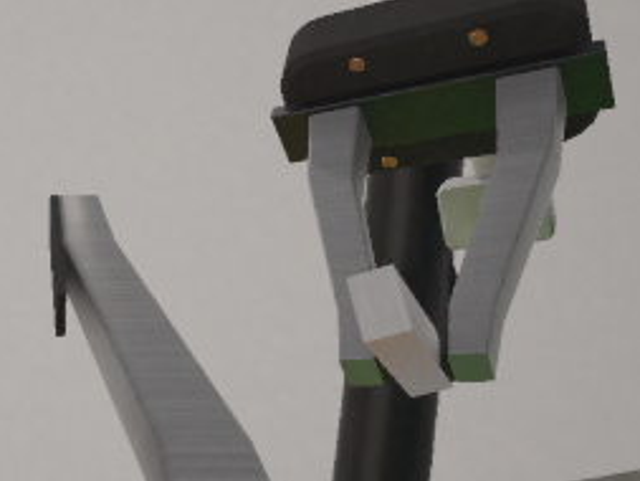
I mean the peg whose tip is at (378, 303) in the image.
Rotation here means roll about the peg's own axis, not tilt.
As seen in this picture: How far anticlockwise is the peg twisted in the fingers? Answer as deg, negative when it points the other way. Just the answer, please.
13
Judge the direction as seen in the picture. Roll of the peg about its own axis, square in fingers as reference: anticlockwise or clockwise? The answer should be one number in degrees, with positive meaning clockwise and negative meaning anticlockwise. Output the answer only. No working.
-13
